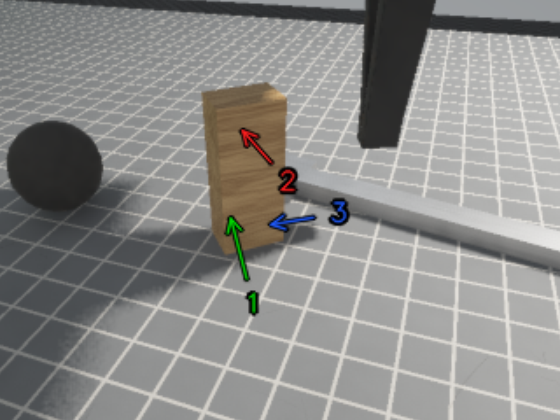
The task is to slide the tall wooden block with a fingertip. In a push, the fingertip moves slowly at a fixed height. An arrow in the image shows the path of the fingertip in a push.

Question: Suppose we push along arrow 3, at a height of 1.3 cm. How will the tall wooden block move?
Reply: It slides, and turns clockwise by about 15° (seen from above).
